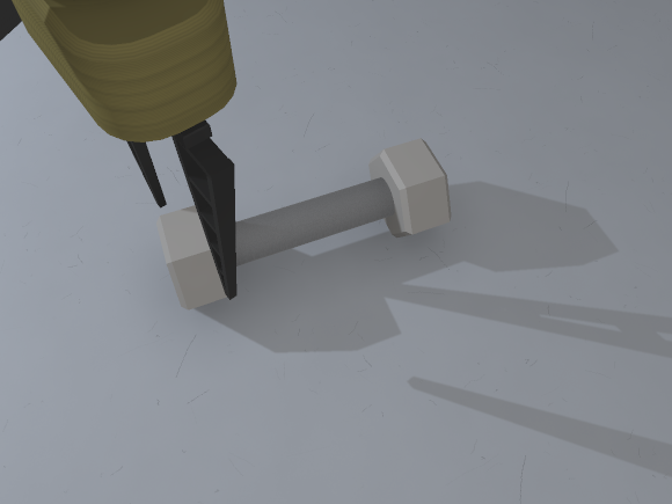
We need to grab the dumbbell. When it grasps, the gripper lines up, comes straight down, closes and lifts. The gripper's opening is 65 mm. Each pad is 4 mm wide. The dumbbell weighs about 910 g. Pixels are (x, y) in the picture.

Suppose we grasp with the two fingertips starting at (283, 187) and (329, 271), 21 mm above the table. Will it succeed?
Yes.
